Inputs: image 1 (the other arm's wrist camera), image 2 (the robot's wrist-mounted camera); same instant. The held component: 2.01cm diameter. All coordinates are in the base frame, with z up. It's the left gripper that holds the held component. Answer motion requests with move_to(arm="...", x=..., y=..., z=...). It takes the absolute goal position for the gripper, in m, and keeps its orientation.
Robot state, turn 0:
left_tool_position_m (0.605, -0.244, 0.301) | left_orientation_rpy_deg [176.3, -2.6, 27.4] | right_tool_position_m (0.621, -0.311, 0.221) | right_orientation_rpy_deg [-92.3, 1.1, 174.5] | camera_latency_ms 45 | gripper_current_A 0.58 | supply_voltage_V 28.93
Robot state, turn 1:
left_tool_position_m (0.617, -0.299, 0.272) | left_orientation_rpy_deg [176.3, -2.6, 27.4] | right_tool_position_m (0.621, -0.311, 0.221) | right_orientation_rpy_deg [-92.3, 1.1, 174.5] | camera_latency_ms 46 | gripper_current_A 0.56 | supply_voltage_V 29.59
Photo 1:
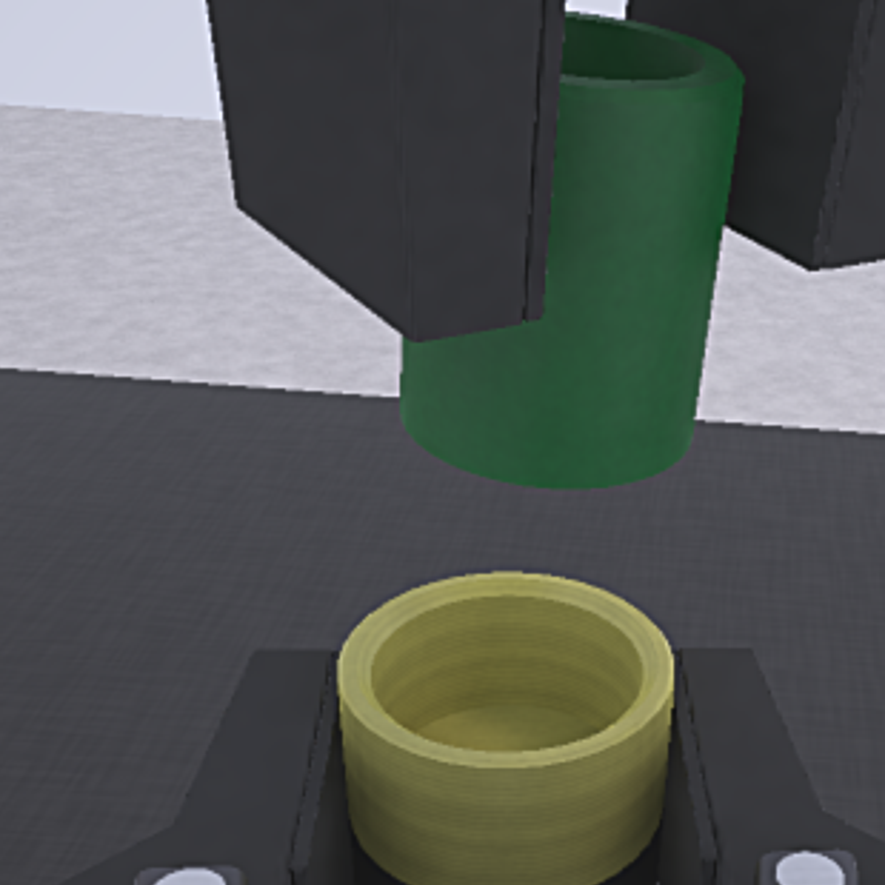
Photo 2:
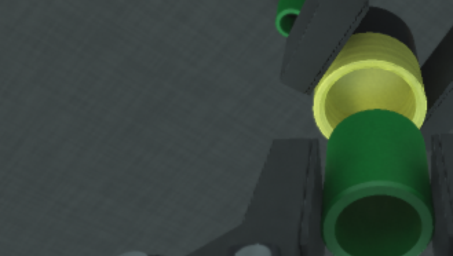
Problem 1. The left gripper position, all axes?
(0.617, -0.299, 0.272)
